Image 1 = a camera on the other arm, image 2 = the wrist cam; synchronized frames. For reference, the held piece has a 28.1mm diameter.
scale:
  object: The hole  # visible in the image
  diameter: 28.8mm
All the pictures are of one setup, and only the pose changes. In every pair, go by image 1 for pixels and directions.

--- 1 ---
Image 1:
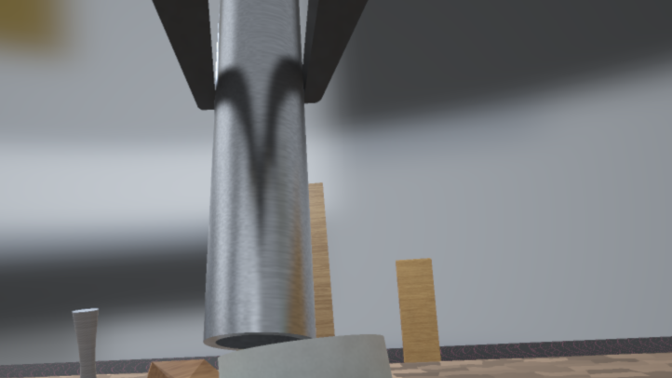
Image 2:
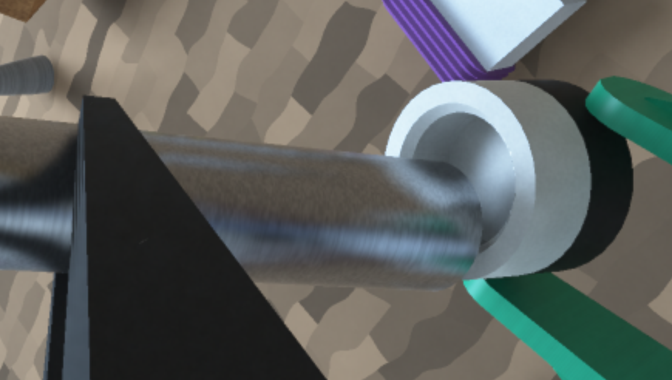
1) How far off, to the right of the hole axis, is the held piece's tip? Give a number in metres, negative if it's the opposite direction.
-0.0099
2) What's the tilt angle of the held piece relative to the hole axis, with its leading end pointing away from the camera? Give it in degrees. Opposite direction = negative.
-4
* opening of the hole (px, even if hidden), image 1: (300, 348)
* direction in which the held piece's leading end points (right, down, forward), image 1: [0.01, 0.91, -0.41]
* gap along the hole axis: 0.0024 m

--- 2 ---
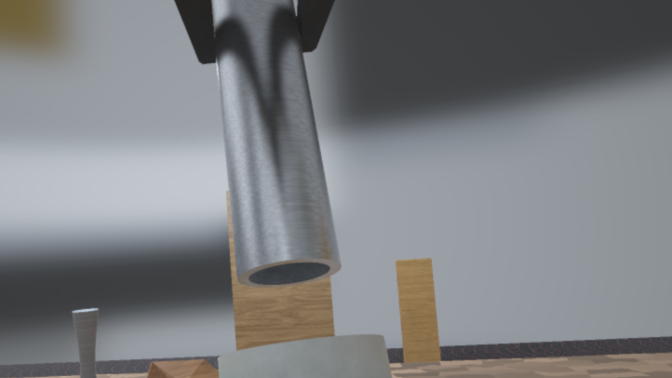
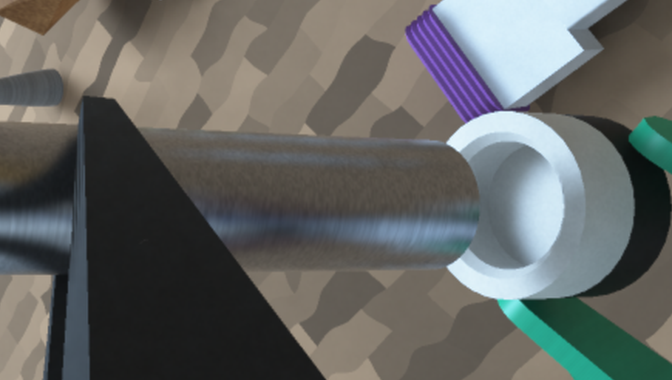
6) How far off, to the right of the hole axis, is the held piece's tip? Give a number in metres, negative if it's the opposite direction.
-0.0002
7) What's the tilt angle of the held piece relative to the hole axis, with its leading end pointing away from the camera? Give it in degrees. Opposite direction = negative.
0
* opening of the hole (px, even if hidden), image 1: (300, 348)
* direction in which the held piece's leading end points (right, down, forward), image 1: [0.12, 0.93, -0.35]
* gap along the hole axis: 0.0194 m

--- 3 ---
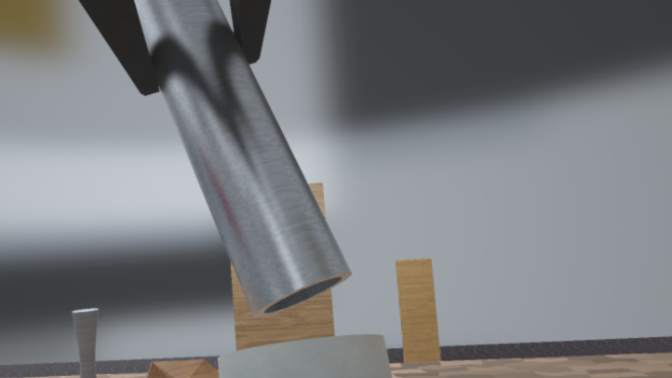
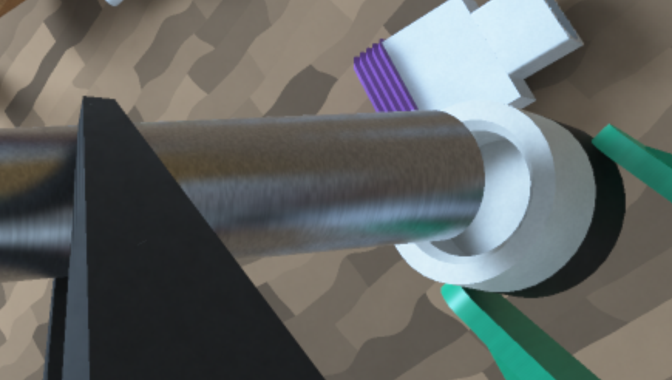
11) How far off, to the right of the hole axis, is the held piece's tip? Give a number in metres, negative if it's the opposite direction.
0.0026
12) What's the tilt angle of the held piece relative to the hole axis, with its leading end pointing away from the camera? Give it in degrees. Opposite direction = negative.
3
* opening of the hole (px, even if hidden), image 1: (300, 348)
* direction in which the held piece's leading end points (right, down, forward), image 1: [0.39, 0.87, -0.29]
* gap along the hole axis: 0.0131 m

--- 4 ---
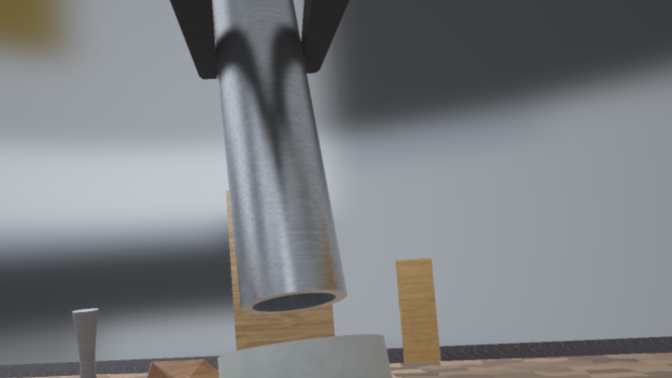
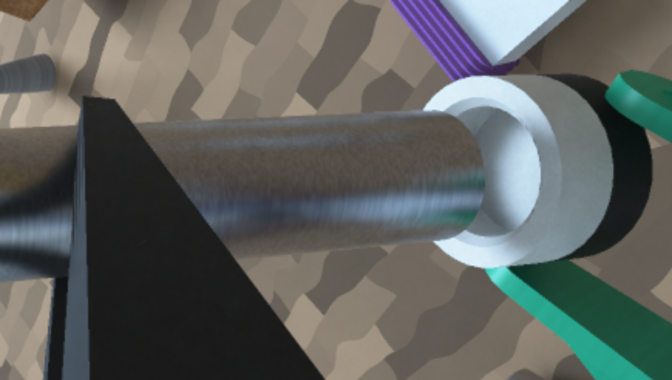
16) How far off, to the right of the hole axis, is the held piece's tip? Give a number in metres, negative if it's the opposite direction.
0.0000
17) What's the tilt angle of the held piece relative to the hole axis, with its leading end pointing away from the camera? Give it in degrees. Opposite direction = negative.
0
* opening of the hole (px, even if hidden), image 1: (300, 348)
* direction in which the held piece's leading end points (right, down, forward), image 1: [0.12, 0.93, -0.35]
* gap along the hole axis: 0.0117 m

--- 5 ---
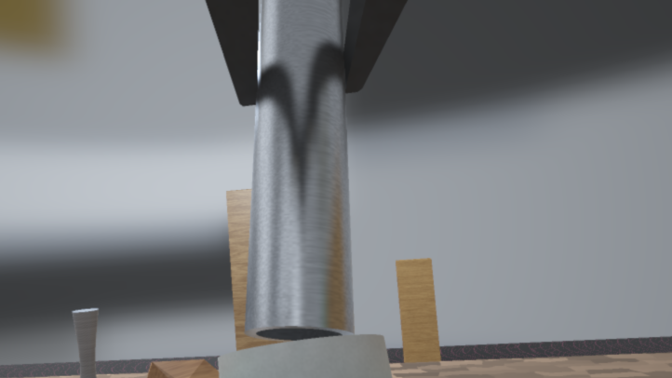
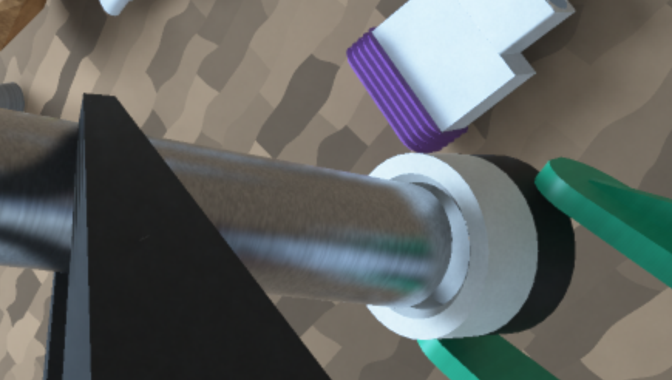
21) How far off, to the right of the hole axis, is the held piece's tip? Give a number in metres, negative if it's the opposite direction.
0.0001
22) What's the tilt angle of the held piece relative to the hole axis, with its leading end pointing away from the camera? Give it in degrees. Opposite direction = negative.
-2
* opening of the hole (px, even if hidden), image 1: (300, 348)
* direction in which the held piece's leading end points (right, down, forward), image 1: [-0.03, 0.93, -0.37]
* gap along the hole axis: 0.0034 m
